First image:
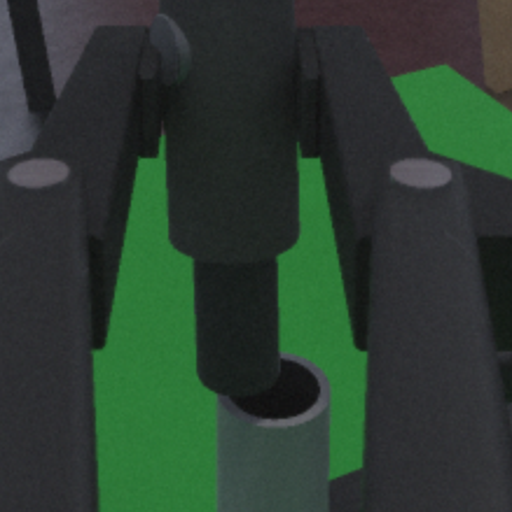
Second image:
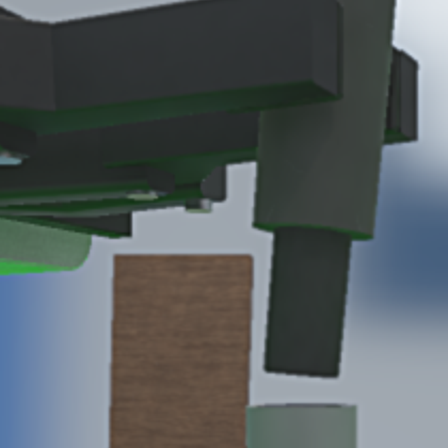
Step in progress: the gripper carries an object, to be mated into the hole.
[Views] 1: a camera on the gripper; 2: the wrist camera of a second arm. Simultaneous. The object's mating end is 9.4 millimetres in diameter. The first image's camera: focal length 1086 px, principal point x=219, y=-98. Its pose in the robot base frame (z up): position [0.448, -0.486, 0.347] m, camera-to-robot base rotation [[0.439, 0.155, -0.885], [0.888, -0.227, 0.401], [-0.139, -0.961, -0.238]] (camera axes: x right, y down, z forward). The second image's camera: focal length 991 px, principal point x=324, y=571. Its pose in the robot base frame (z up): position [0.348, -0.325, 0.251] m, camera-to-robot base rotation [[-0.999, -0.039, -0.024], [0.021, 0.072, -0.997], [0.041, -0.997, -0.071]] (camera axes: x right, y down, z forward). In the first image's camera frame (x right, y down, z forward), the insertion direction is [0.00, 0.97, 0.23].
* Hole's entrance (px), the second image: x=301, y=405
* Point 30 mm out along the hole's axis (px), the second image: x=299, y=135
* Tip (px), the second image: x=300, y=375
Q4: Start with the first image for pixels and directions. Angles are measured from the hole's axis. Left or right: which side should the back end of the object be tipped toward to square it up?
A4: Right
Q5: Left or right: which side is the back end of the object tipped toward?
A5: Left
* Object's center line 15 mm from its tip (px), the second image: x=311, y=247
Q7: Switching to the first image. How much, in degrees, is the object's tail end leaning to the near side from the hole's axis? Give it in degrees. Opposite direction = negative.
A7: -5.3
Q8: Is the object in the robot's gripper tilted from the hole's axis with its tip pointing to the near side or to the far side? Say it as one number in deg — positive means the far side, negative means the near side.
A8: -5.3
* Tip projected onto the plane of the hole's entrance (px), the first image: x=238, y=399
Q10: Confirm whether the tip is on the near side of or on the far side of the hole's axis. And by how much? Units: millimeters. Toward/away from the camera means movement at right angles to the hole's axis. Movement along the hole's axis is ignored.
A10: Near side, 2.3 mm
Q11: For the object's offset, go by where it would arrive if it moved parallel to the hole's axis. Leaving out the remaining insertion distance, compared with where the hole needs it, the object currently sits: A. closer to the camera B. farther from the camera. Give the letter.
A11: A
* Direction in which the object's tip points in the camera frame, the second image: [-0.09, 0.97, 0.21]
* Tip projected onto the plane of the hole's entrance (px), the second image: x=301, y=404
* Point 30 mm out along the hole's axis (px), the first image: x=275, y=148
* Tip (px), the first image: x=238, y=373
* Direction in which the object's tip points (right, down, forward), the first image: [0.03, 0.99, 0.14]
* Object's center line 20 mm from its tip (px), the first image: x=233, y=205
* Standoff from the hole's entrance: 3.4 mm
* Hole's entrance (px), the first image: x=273, y=387
